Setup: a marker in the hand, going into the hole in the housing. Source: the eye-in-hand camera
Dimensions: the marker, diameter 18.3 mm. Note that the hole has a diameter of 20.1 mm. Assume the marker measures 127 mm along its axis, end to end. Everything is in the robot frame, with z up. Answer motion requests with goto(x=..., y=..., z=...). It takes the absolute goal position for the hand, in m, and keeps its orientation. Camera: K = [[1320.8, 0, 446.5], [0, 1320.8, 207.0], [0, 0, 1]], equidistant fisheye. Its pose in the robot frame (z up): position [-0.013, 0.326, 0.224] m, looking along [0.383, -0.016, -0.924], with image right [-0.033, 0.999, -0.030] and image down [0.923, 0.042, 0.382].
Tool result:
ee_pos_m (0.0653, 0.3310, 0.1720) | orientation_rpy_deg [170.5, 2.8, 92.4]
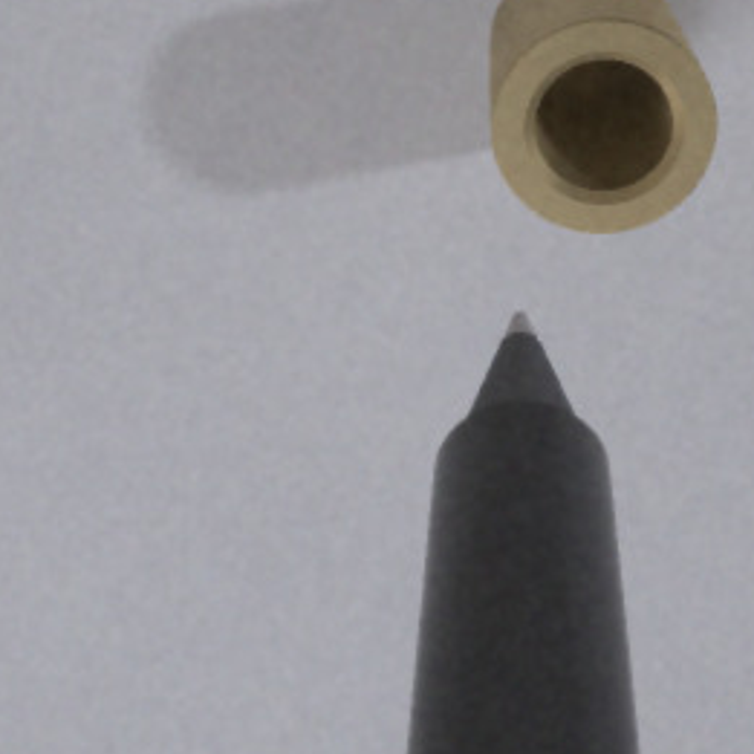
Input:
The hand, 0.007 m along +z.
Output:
goto(x=0.0653, y=0.3310, z=0.1790)
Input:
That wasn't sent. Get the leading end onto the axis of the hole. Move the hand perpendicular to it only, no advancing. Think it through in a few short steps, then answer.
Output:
Now at (0.0653, 0.3310, 0.1720)
Move by (-0.0167, 0.0118, 0.0000)
x: 0.0653 - 0.0167 = 0.0486
y: 0.3310 + 0.0118 = 0.3428
z: 0.1720 + 0.0000 = 0.1720
Answer: goto(x=0.0486, y=0.3428, z=0.1720)
